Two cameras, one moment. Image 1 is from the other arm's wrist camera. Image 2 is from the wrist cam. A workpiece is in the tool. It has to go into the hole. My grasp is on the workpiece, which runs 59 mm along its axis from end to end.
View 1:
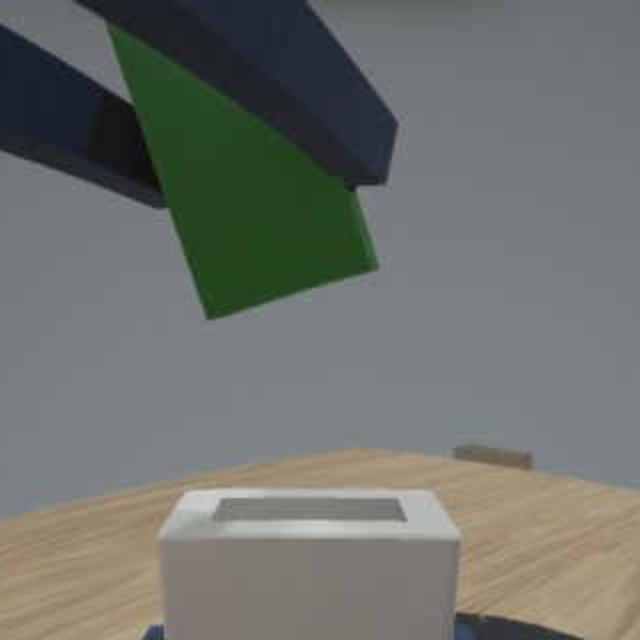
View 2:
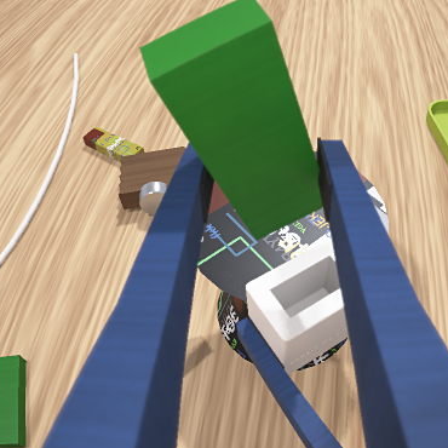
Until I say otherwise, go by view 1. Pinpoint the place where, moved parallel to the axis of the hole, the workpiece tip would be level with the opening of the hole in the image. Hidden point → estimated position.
(293, 487)

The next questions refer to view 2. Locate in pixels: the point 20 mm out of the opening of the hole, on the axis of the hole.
(316, 246)

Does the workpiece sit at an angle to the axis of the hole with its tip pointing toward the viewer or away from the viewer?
away

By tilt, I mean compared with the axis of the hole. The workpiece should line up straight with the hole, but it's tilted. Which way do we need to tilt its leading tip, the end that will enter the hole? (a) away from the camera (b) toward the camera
b

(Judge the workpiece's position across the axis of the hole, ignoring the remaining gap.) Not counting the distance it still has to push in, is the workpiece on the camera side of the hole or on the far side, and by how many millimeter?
On the far side, 7.4 mm.

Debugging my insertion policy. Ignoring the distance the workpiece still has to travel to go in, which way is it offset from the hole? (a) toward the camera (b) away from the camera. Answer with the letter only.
b

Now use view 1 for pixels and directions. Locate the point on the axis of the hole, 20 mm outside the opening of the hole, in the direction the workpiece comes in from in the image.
(311, 337)

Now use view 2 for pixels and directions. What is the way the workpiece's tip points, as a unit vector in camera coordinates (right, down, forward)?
[0.22, 0.49, 0.84]

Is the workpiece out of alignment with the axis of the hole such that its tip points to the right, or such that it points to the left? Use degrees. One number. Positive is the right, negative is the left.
14

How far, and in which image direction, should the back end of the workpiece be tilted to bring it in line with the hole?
14° to the right

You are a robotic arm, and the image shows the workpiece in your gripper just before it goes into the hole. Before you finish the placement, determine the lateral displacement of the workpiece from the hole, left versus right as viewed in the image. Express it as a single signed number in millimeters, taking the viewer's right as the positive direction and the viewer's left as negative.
-8.7 mm

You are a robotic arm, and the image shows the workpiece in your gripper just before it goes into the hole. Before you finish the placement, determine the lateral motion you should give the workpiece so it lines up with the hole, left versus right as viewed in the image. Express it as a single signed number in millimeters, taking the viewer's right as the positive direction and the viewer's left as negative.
+8.7 mm

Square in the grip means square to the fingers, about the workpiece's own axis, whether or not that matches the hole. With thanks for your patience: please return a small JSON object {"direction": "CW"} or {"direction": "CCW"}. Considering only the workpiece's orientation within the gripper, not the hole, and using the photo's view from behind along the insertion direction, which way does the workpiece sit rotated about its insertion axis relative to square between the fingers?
{"direction": "CCW"}

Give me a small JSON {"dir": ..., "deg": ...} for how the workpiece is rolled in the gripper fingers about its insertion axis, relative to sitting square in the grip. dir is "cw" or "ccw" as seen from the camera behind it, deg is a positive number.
{"dir": "ccw", "deg": 22}

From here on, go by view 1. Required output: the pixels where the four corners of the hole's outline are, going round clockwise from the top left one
(221, 498), (397, 498), (408, 521), (210, 521)

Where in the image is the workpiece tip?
(295, 293)

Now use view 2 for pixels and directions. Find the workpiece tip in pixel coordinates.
(285, 208)

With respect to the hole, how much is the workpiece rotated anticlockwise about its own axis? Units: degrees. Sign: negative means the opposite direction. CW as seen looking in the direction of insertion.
-11

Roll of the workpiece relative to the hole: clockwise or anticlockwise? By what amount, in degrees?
clockwise, 11°

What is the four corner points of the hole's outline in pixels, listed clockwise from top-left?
(269, 289), (329, 255), (351, 280), (290, 318)

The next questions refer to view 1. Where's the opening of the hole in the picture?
(309, 508)

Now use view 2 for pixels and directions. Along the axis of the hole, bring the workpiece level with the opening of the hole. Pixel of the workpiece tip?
(283, 261)

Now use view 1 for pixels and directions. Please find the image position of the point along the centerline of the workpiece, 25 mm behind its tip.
(236, 114)

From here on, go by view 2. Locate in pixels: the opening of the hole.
(310, 285)

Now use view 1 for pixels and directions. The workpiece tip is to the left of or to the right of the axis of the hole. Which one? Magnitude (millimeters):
left, 2.0 mm

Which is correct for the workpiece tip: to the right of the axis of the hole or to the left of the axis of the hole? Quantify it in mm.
left, 2.0 mm
